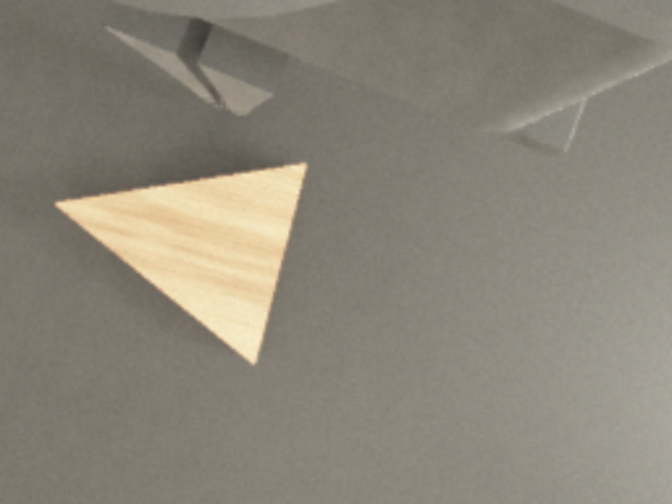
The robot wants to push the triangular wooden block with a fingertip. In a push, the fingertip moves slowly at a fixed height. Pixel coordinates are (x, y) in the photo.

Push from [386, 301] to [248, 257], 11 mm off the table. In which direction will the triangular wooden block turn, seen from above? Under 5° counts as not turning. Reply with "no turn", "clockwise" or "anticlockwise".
no turn
